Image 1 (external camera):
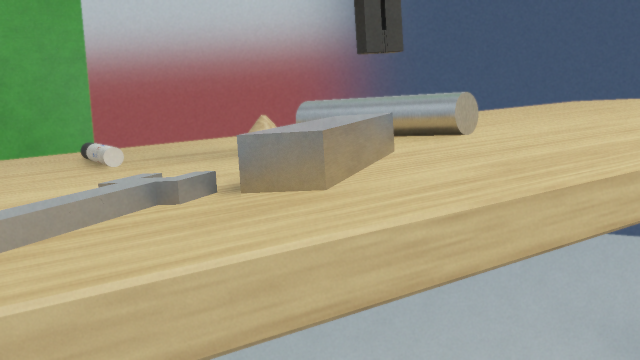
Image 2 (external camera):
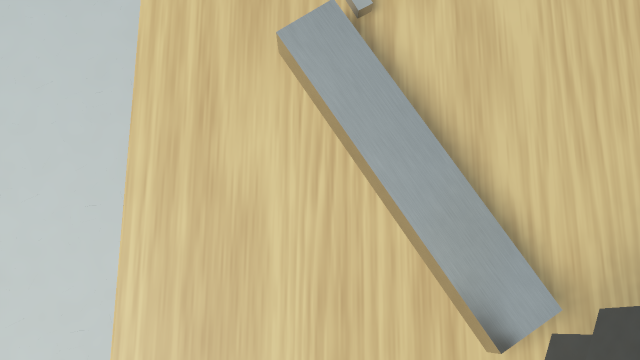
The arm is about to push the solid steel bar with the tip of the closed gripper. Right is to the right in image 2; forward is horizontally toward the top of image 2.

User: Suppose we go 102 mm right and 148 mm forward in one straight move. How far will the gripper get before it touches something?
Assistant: All the way
